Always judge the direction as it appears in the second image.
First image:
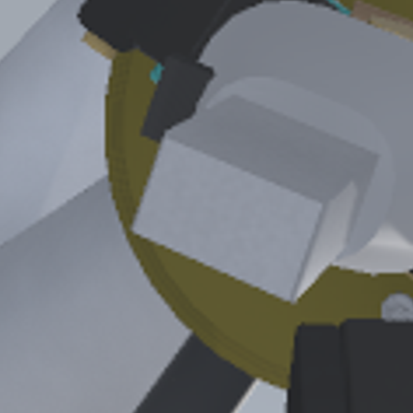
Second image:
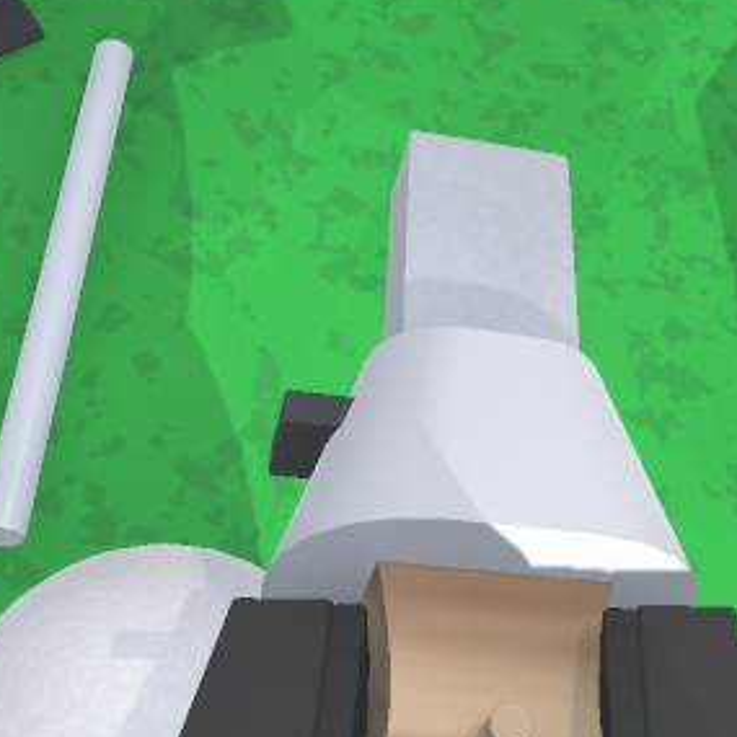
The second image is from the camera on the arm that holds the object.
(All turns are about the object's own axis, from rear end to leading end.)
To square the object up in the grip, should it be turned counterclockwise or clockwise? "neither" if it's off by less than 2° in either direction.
counterclockwise
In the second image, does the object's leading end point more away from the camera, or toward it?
away
